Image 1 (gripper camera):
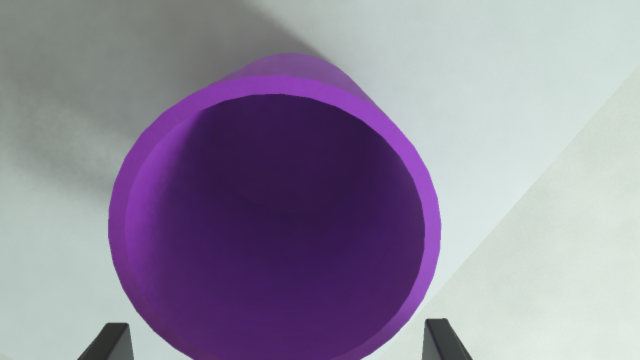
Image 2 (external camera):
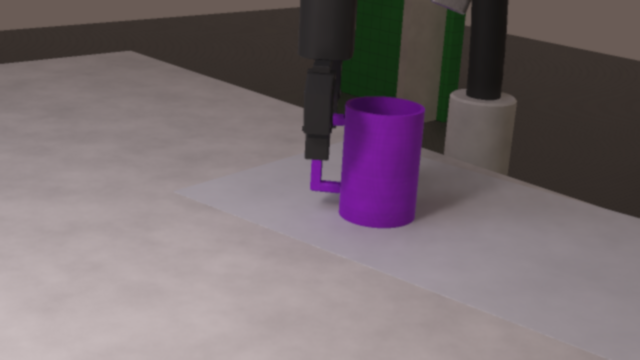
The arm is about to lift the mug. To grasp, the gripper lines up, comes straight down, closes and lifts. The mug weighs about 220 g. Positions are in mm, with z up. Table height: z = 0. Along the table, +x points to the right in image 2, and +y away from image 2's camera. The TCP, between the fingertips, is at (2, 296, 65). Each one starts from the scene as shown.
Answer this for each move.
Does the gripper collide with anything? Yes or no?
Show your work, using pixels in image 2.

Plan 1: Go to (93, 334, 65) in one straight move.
Path of the gripper's tip: (321, 141) to (416, 135)
Height above the table: 65 mm to 65 mm
After 31 mm, a finger hits the mug at (363, 117).
Answer: Yes

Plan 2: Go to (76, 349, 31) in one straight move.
Path of the gripper's tip: (321, 141) to (395, 163)
Height above the table: 65 mm to 31 mm
After 31 mm, a finger hits the mug at (359, 111).
Answer: Yes
